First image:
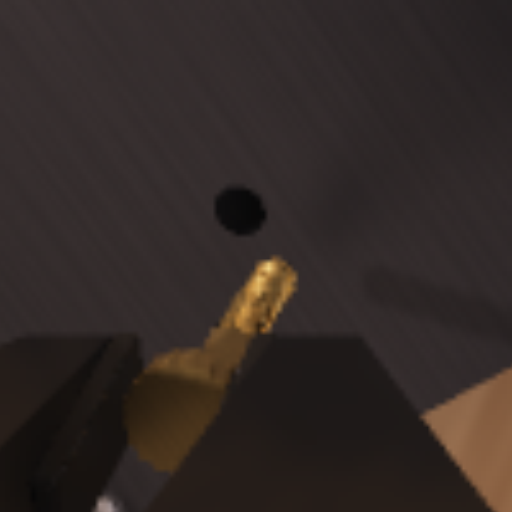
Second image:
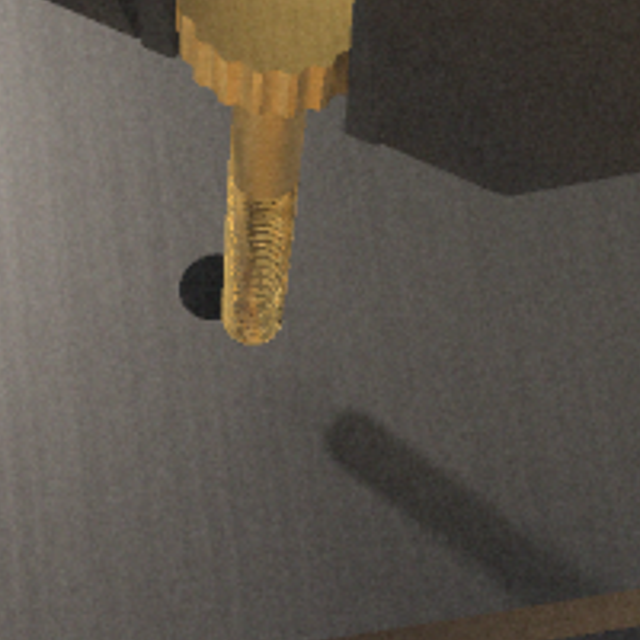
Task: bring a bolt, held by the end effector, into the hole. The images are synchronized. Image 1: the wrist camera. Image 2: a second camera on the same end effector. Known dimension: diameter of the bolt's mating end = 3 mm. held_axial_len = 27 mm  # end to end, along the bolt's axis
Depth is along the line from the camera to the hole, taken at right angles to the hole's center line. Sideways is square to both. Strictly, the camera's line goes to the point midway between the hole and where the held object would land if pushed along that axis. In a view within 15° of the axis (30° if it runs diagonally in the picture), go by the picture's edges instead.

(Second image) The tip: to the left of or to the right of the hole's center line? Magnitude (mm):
1 mm right
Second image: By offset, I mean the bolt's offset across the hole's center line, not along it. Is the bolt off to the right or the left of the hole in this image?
The right
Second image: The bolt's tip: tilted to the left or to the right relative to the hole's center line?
Left
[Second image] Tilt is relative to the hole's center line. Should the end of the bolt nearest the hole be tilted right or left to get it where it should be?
right
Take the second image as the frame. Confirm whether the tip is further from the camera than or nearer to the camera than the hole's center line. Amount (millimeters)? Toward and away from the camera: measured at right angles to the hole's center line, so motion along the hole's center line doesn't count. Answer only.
5 mm nearer
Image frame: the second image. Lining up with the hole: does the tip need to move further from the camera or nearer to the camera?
Further
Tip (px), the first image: (275, 278)
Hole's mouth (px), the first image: (239, 211)
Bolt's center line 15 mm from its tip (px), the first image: (227, 352)
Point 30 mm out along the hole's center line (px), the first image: (50, 393)
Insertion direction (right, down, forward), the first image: [0.17, -0.36, 0.92]
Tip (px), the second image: (252, 319)
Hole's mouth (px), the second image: (215, 286)
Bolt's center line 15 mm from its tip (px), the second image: (265, 160)
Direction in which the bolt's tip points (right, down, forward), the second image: [-0.05, 0.35, 0.94]
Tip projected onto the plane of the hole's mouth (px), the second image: (267, 361)
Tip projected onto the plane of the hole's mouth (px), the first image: (301, 250)
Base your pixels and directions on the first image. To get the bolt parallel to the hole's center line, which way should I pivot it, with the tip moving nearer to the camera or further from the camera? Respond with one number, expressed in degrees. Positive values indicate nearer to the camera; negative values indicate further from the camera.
11
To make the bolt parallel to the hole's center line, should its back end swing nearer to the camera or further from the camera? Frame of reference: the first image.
Further
